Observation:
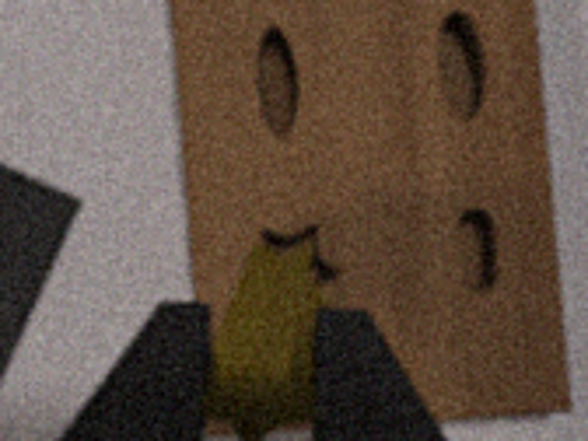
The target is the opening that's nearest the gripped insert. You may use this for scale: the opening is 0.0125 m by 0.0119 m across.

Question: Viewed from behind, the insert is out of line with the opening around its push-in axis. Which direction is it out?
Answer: Clockwise
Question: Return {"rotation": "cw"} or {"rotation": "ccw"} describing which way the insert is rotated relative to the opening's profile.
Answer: {"rotation": "cw"}
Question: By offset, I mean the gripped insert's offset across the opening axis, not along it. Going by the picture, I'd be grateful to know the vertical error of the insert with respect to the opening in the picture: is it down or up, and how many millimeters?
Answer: Down, 1.7 mm
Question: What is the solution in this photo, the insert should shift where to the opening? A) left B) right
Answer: B
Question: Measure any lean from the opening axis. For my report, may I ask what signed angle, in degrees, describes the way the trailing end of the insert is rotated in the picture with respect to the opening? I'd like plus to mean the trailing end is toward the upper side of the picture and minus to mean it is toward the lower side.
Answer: -11°
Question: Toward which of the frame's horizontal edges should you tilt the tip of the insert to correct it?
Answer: Toward the bottom edge
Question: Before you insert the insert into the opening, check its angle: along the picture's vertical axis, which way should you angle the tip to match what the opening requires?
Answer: Down
